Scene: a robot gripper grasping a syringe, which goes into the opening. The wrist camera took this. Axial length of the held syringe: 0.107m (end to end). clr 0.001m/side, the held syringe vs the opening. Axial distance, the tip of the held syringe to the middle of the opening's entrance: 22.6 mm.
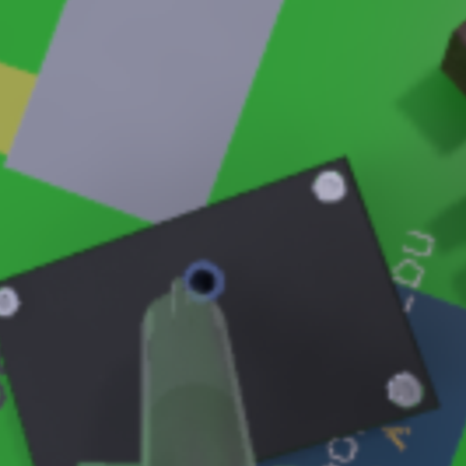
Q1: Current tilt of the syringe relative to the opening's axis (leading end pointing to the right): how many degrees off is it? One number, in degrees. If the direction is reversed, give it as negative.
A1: -13

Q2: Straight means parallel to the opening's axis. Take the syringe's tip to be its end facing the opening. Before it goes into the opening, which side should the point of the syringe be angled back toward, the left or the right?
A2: It should be angled back toward the right.

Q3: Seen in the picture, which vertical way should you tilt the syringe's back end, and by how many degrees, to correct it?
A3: Up, 23°

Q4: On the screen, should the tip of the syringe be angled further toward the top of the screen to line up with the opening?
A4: No
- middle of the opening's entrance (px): [202, 282]
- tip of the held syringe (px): [179, 285]
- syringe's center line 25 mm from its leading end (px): [185, 346]
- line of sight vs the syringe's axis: 23 degrees
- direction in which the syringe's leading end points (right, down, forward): [0.00, -0.30, 0.95]
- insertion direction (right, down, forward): [0.24, 0.10, 0.97]
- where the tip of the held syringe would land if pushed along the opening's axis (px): [200, 286]
